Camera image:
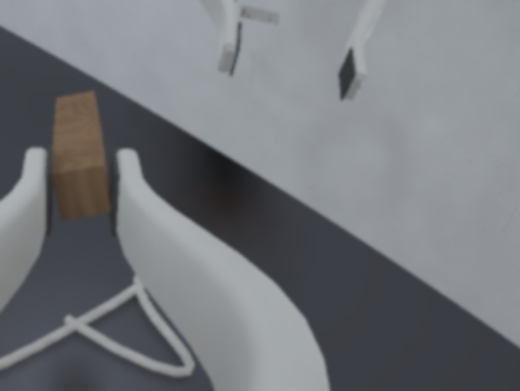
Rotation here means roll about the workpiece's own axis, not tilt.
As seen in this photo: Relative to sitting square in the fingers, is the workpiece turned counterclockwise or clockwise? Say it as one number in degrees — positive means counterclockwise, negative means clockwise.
+12.0
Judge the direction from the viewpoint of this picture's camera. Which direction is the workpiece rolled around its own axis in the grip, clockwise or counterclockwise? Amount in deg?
12.0° counterclockwise
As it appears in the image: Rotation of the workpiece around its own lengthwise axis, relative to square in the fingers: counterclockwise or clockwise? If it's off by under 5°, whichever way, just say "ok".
counterclockwise
